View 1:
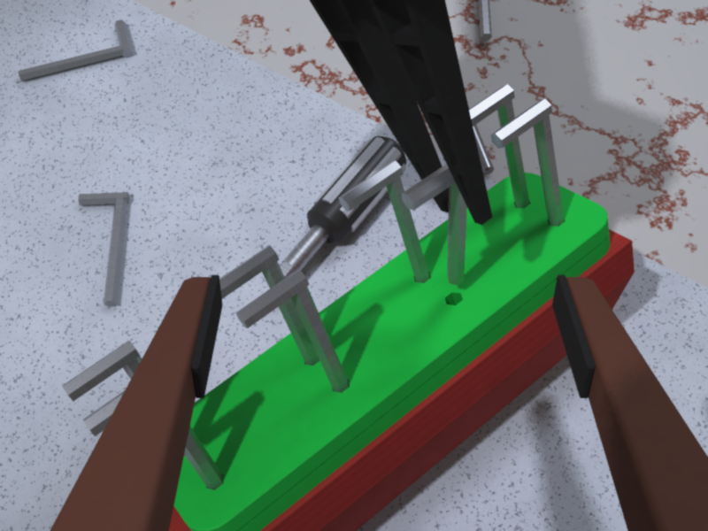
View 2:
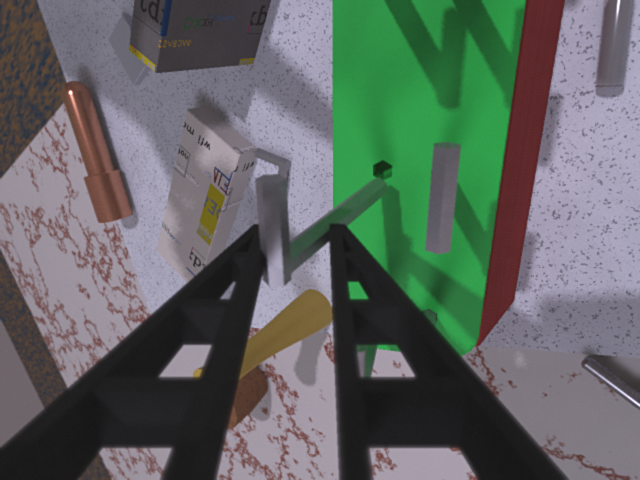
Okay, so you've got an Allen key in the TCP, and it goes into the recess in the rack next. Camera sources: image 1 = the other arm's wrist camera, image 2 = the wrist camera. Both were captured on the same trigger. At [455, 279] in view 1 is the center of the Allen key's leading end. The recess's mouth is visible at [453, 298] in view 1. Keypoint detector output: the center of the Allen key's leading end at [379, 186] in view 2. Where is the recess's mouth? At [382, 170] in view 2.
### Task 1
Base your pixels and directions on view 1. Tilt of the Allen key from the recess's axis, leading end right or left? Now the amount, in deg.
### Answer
10° left

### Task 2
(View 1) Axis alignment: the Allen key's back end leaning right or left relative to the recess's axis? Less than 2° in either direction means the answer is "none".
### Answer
Right
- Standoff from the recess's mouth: 8.0 mm
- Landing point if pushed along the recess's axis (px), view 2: [382, 179]
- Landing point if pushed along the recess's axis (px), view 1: [459, 294]
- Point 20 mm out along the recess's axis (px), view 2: [374, 189]
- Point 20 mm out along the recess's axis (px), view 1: [443, 259]
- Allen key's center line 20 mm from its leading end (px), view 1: [456, 245]

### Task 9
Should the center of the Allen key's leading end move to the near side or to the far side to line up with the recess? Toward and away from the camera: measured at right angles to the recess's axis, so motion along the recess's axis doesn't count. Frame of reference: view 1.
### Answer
Near side

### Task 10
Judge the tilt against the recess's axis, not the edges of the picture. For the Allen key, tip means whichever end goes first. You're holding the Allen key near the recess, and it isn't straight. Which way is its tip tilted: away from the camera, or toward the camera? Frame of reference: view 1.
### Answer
away

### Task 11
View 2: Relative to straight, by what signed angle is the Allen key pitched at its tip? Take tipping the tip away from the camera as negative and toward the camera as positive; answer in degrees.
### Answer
+7°
